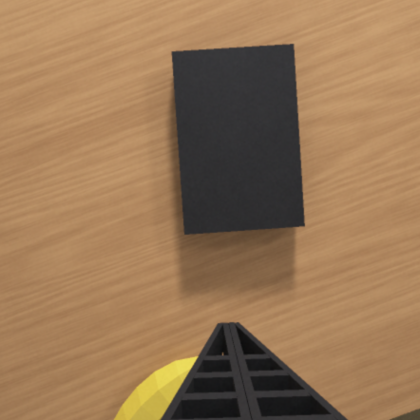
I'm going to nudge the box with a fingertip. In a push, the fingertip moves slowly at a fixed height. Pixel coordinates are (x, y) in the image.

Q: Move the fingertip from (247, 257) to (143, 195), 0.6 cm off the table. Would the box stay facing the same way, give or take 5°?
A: No
